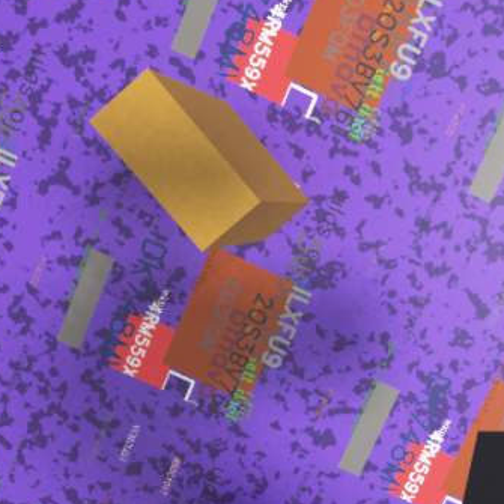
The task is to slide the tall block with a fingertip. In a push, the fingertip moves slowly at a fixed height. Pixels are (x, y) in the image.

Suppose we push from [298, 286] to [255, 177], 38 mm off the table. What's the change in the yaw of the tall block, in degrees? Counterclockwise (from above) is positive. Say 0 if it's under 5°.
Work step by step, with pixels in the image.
In the image, it goes mostly up.
The center of mass is at [216, 167].
The push's line passes right of the center of mass.
Pushing up, right of the center of mass, turns it counterclockwise.
Answer: 11
